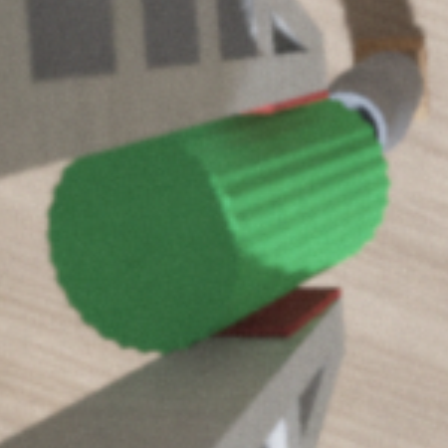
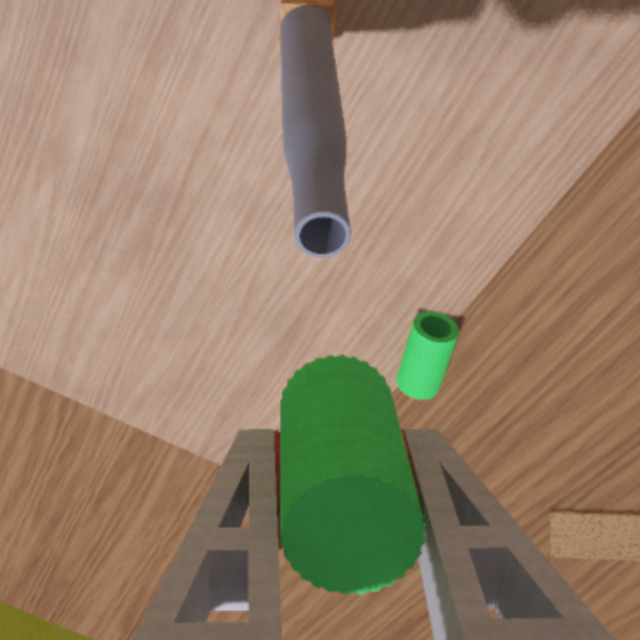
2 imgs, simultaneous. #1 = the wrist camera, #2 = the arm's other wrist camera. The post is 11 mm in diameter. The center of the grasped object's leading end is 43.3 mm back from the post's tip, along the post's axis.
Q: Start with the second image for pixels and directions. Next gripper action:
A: Tilt the grasped object's rear end 18° to the far side, pivoting on its leading end. Then slide it straight on.
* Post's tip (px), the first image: (344, 134)
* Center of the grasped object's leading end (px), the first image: (306, 178)
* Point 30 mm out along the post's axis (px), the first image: (318, 162)
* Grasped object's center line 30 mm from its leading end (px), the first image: (142, 242)
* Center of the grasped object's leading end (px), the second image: (336, 405)
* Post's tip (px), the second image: (322, 235)
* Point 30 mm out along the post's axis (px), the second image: (331, 342)
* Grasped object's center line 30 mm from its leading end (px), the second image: (352, 534)
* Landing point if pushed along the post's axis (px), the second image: (322, 237)
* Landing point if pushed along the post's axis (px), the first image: (347, 134)

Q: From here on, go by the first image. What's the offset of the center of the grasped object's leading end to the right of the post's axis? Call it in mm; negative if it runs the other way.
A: 0.4

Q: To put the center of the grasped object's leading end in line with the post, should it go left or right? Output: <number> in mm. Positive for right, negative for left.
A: -0.4

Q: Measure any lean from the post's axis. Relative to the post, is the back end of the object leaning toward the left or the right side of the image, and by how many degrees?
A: Toward the left side, 17 degrees

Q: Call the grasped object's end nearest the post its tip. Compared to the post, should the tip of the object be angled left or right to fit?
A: Left.
